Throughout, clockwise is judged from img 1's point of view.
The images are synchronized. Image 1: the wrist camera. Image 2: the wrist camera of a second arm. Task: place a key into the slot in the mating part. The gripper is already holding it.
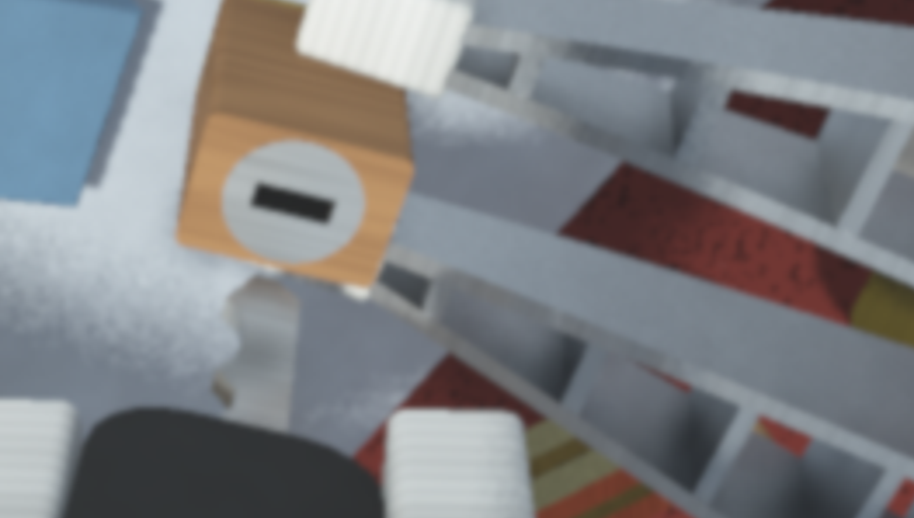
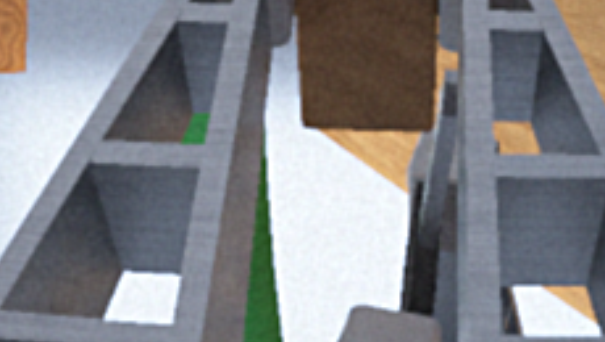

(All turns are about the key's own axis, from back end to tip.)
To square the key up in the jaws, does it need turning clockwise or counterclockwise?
counterclockwise
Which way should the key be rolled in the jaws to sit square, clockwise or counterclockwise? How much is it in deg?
counterclockwise, 13°
